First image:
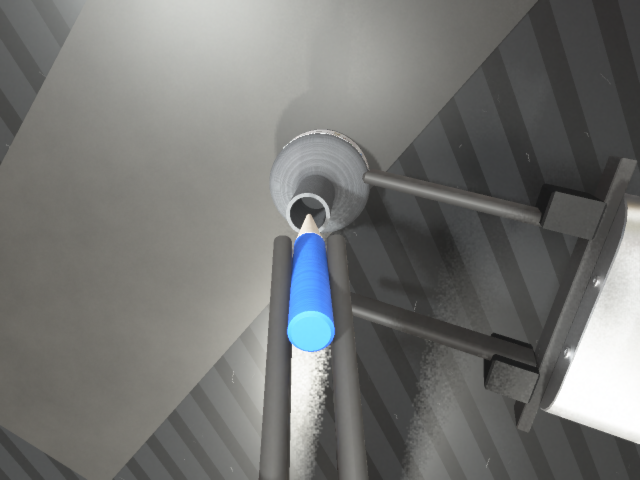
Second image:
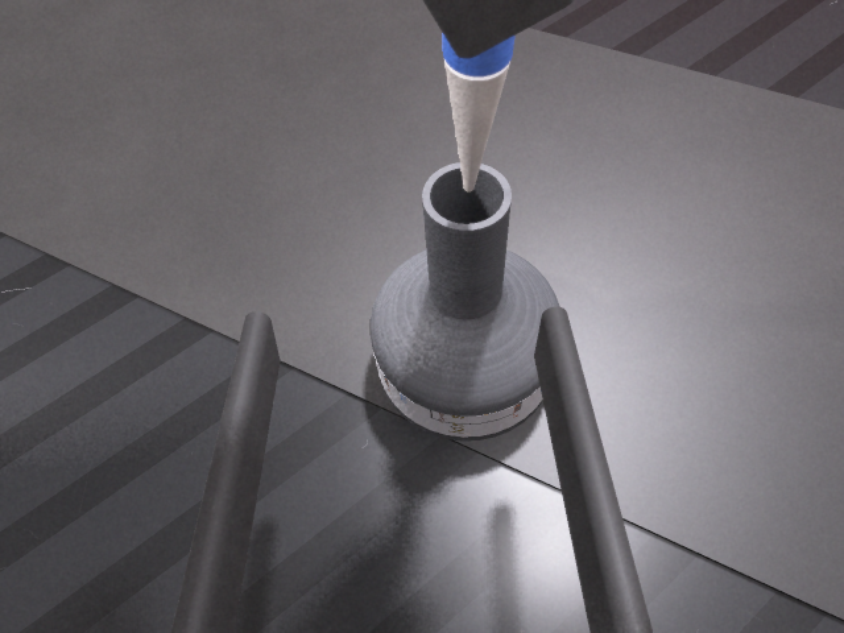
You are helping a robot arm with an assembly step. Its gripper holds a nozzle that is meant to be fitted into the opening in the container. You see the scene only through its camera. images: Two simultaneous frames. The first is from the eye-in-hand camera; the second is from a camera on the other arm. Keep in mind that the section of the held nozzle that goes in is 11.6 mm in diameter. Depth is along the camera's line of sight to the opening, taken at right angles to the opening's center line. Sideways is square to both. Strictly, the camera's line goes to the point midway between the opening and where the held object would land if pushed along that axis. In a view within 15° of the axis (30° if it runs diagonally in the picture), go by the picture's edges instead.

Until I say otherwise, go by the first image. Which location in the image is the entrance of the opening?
(307,214)
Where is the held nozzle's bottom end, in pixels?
(309,216)
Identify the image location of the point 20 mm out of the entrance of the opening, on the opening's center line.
(302,228)
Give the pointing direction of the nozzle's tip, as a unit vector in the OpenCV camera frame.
[-0.03, -0.34, 0.94]
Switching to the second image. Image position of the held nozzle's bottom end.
(468,187)
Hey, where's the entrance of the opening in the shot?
(466,194)
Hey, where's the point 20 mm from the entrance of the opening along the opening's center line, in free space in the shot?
(467,129)
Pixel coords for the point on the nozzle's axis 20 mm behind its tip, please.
(472,127)
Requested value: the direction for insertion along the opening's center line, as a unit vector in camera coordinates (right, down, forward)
[0.05, 0.51, 0.86]
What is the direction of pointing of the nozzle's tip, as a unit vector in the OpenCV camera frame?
[0.03, 0.41, 0.91]
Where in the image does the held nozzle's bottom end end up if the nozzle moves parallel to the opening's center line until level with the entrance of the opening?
(468,197)
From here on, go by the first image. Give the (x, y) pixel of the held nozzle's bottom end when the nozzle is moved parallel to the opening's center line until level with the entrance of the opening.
(310,214)
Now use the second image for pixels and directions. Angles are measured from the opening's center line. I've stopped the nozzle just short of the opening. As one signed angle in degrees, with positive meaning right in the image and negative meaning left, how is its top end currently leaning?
2°
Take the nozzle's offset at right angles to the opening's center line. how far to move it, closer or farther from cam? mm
farther, 0.9 mm
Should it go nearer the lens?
No
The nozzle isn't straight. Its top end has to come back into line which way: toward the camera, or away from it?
away
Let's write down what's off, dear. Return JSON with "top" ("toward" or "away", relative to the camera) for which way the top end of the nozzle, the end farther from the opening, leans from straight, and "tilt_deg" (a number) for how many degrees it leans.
{"top": "toward", "tilt_deg": 6}
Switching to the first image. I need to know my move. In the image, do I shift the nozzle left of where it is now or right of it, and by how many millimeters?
Left of it, 0.8 mm
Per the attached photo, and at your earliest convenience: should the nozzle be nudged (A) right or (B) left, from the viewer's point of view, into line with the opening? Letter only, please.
B
